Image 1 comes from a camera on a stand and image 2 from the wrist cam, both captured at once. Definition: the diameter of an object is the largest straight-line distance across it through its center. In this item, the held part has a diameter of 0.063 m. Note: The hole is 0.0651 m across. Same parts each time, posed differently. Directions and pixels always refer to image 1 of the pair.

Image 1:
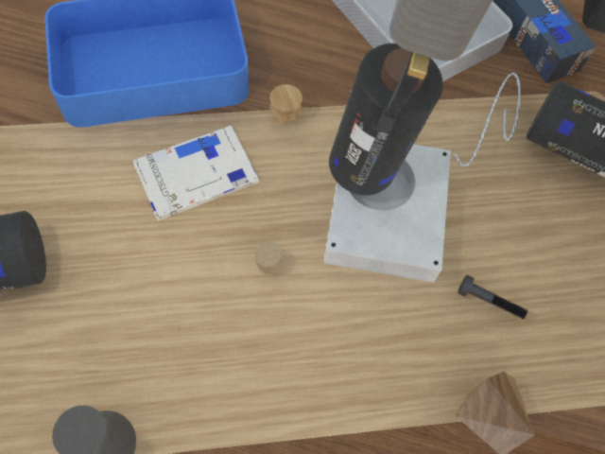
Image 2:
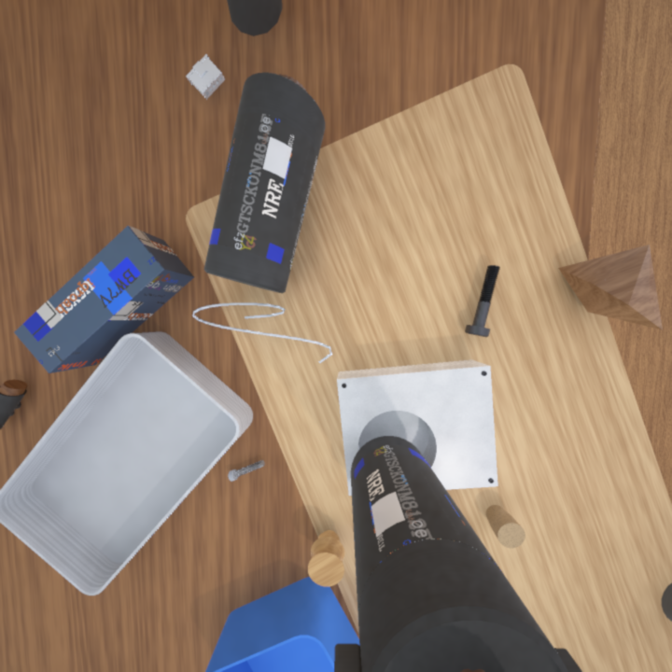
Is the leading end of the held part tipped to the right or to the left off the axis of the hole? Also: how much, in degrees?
5 deg left

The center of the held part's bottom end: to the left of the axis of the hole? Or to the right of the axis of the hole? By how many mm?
19.6 mm left

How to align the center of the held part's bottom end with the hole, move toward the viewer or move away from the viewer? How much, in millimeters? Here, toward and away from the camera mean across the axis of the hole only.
6.8 mm toward

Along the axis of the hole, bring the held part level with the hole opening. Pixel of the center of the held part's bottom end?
(361, 167)

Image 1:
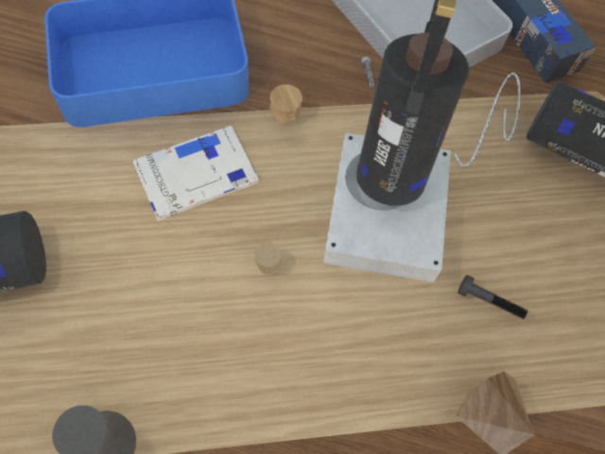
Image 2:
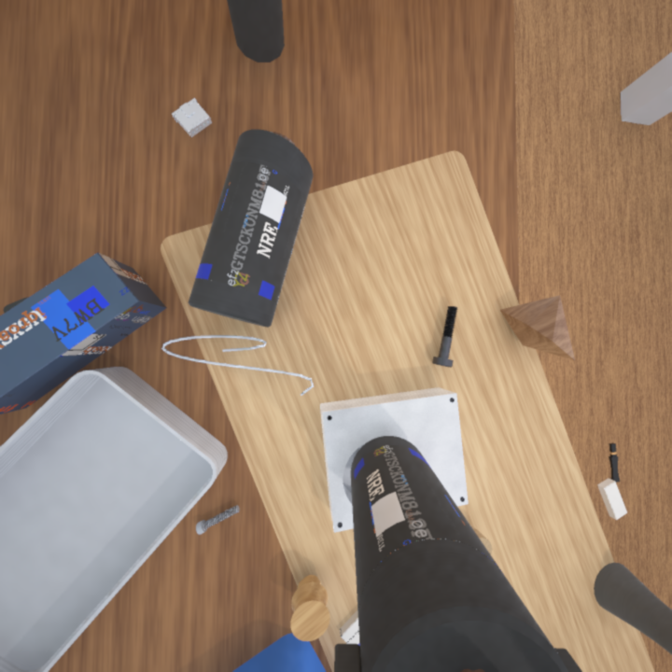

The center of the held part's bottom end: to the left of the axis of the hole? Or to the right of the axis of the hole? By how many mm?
8.8 mm right

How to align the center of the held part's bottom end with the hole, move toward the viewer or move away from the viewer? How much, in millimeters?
3.3 mm away

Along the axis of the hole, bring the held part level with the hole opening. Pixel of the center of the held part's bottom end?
(388, 184)

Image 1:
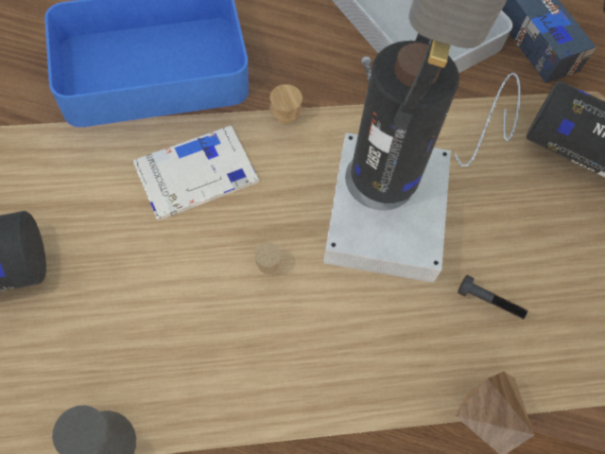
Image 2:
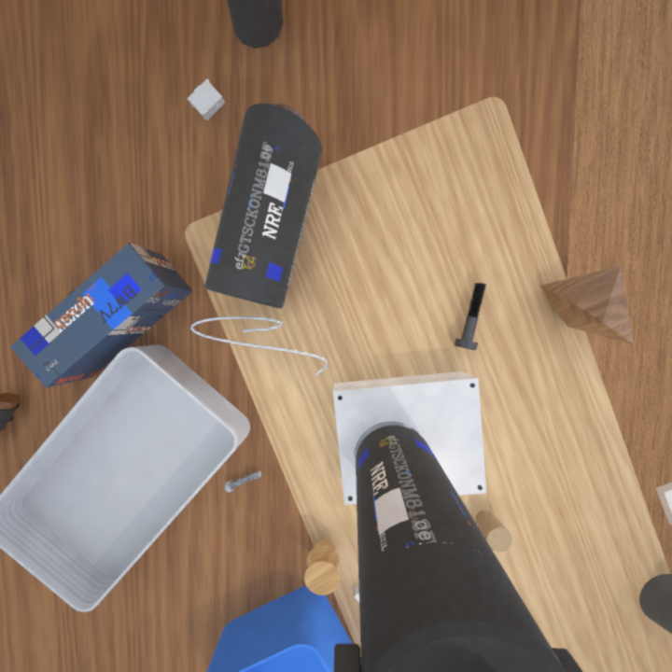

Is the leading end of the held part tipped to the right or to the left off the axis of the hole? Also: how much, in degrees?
1 deg right

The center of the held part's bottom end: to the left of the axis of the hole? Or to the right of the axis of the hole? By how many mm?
2.9 mm right

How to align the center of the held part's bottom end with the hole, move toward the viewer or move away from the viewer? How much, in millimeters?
0.0 mm

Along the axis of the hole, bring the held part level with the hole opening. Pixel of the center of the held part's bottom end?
(383, 180)
